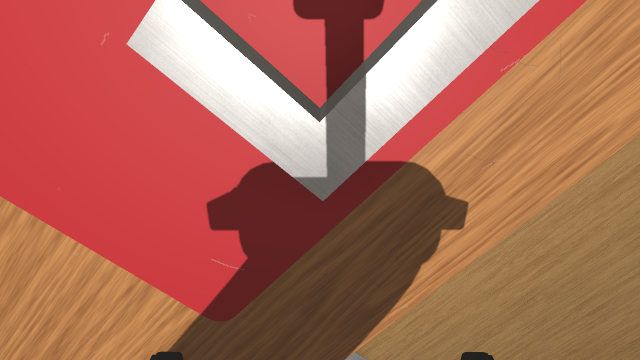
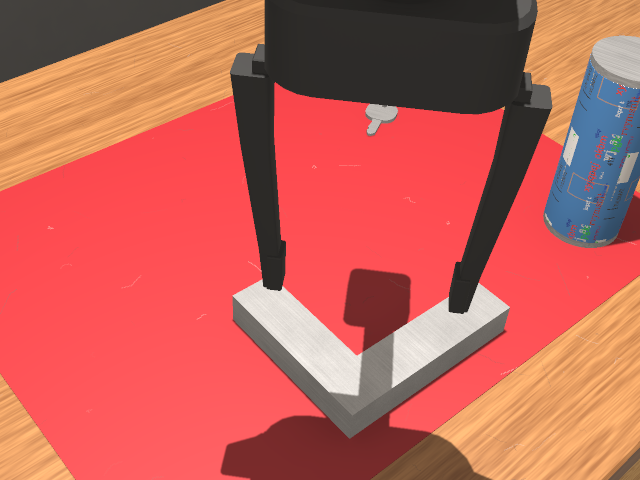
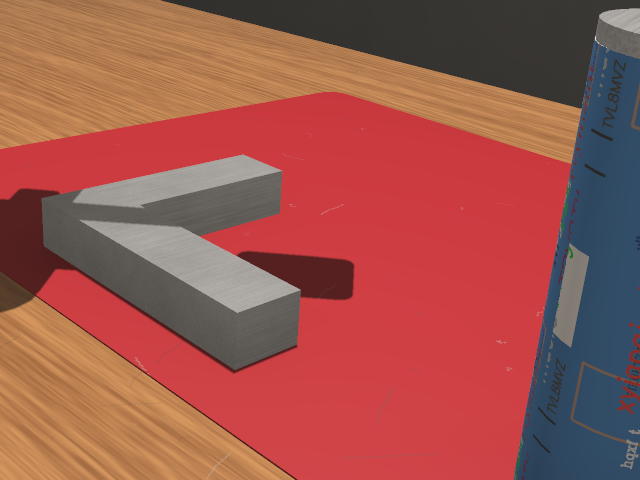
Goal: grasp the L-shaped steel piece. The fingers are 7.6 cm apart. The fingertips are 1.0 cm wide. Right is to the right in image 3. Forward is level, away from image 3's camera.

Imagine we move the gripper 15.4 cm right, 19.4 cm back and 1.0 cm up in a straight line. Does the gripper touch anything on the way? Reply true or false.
false
